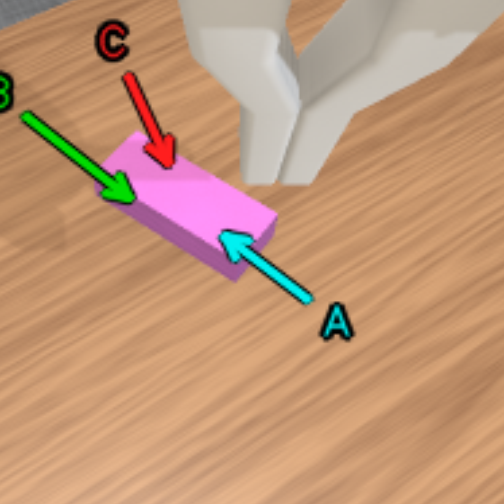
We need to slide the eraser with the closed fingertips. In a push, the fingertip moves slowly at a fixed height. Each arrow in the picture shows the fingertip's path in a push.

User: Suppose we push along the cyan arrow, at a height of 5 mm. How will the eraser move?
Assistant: It slides along with almost no turn.
